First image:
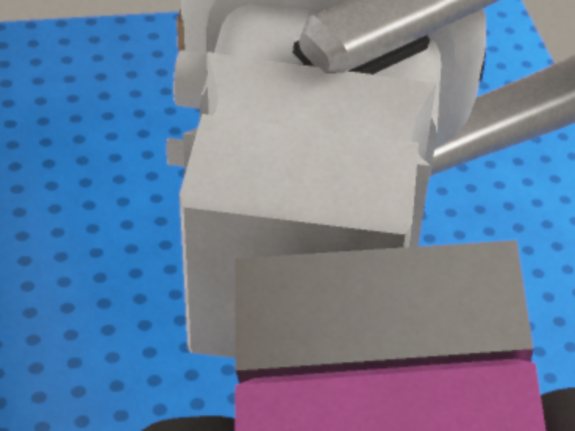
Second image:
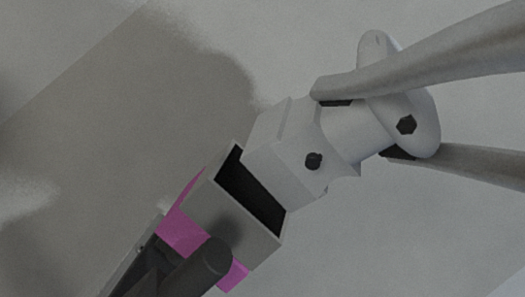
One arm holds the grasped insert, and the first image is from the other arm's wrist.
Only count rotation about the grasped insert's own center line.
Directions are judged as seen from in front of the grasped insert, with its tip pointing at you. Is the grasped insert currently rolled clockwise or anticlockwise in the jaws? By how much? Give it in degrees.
7.2° anticlockwise
